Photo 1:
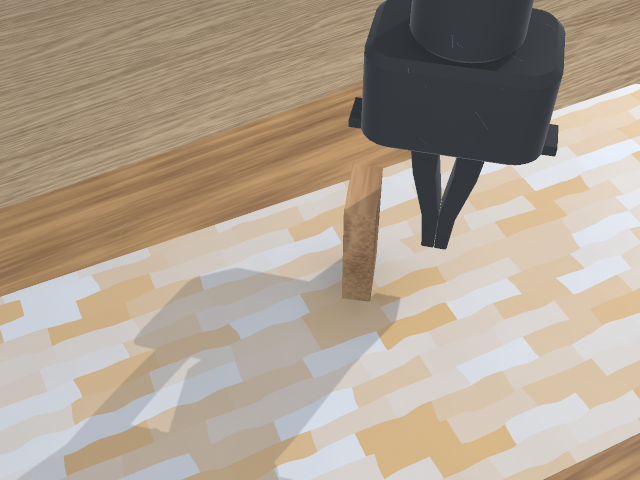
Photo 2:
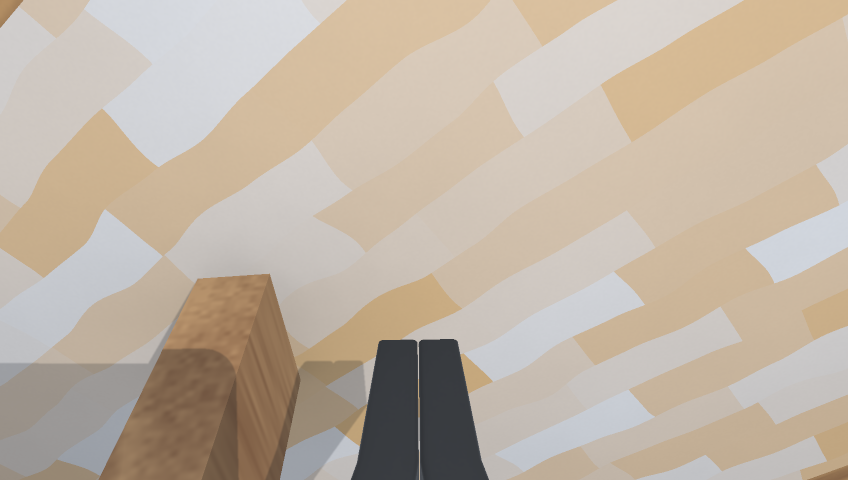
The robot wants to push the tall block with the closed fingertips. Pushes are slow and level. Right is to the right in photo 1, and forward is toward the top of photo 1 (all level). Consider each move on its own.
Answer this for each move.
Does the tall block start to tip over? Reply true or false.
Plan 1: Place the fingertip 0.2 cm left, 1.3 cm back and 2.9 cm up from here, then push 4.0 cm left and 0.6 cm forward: true
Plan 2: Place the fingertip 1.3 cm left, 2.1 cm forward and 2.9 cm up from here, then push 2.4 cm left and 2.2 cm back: true
